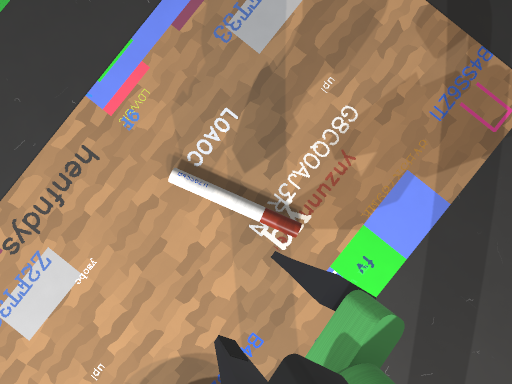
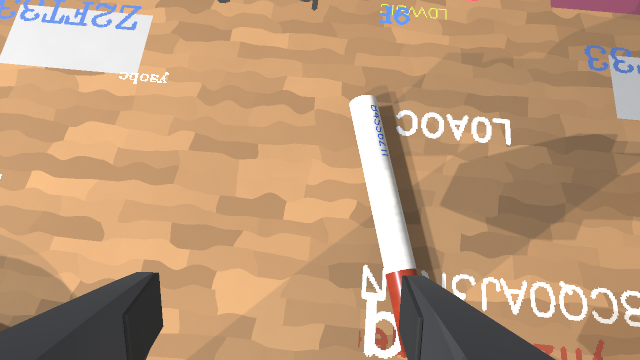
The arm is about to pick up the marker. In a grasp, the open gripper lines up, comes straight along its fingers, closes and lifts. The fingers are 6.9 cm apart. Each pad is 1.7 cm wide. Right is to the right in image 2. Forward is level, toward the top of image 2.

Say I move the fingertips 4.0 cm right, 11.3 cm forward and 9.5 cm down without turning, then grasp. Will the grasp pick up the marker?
Yes.

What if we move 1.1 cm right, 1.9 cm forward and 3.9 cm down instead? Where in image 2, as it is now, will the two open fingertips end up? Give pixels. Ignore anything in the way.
(227, 260) and (407, 262)

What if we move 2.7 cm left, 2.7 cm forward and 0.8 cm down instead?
(93, 215) and (306, 217)
